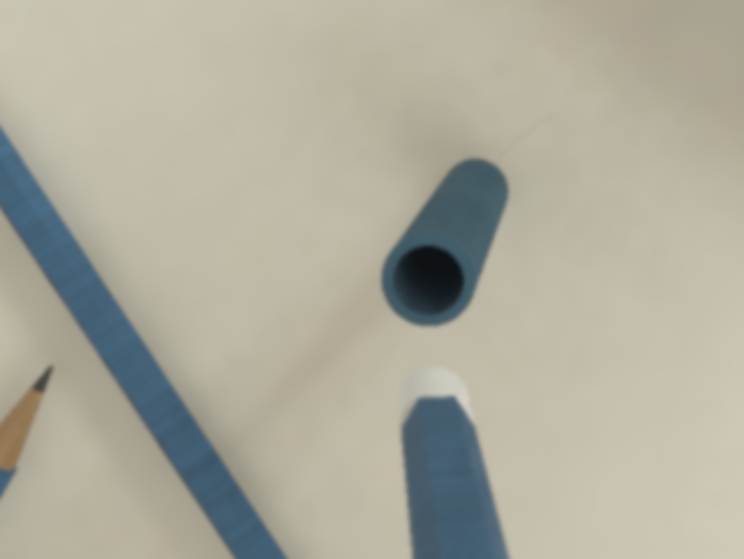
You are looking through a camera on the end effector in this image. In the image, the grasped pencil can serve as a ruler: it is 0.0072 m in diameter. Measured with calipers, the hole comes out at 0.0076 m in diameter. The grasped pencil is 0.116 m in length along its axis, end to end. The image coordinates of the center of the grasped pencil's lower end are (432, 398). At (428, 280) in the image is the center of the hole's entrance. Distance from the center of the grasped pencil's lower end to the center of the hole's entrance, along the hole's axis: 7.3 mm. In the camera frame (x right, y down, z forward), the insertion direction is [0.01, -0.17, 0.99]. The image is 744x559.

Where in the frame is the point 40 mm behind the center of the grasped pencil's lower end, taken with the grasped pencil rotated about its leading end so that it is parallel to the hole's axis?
(387, 522)
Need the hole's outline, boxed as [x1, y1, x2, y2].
[392, 245, 464, 315]
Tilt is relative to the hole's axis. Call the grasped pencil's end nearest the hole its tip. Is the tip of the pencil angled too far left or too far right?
Too far left
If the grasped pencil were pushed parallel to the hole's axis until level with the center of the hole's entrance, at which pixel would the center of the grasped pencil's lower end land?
(438, 382)
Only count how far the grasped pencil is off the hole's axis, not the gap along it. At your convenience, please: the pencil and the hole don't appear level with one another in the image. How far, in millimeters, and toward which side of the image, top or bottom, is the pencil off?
Toward the bottom, 11.1 mm
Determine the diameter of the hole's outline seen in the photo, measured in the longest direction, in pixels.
72 px
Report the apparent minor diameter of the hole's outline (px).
70 px
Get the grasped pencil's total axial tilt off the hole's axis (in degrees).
7.6°
